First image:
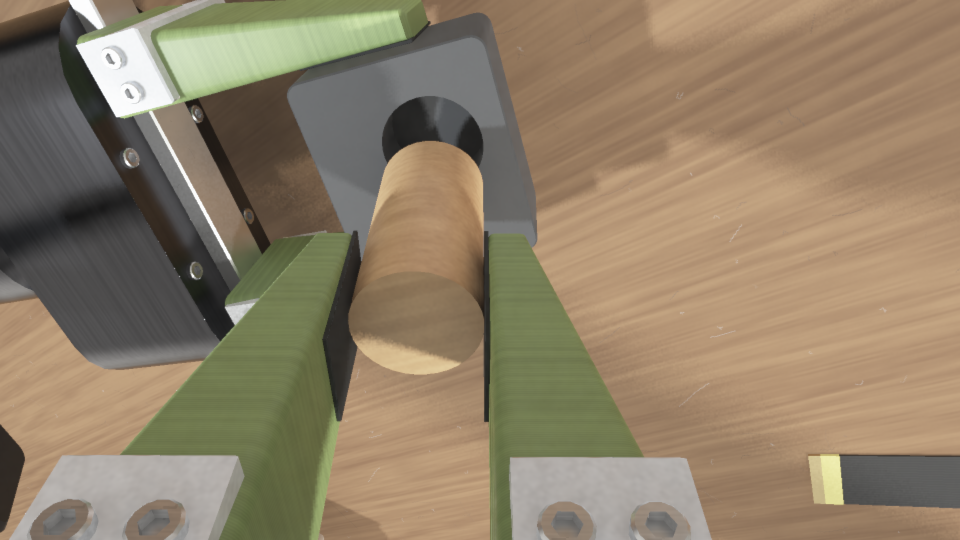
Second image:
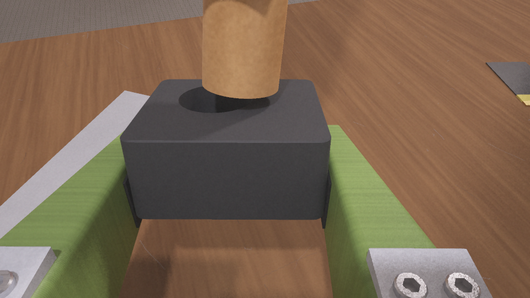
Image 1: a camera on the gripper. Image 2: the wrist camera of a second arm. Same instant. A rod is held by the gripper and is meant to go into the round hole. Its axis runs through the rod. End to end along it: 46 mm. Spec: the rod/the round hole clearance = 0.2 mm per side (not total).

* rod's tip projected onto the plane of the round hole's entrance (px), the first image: (435, 178)
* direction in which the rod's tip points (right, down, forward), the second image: [-0.09, 0.89, 0.45]
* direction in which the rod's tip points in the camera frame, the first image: [0.00, -0.58, 0.82]
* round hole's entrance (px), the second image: (216, 97)
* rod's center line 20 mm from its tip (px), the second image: (245, 13)
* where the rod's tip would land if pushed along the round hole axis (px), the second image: (241, 99)
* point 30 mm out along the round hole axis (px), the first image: (413, 206)
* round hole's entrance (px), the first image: (432, 146)
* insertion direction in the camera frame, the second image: [0.00, 0.88, 0.48]
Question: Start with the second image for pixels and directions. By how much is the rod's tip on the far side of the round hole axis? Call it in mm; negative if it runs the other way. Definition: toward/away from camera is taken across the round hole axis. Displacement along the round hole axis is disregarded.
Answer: -2.6
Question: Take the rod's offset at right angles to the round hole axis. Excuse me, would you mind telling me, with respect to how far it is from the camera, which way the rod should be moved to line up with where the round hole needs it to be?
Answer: Farther from the camera
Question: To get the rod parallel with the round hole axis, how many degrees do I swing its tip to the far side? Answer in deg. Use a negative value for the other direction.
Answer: 1
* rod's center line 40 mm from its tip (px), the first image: (419, 301)
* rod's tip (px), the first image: (432, 187)
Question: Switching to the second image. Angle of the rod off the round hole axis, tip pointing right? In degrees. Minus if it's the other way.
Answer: -5
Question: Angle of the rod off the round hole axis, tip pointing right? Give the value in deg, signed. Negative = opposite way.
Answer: -5
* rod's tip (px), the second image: (240, 85)
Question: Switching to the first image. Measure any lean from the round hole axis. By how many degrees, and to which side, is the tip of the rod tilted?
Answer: 4° to the left
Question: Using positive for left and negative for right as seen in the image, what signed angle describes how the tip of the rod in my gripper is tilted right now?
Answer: 4°
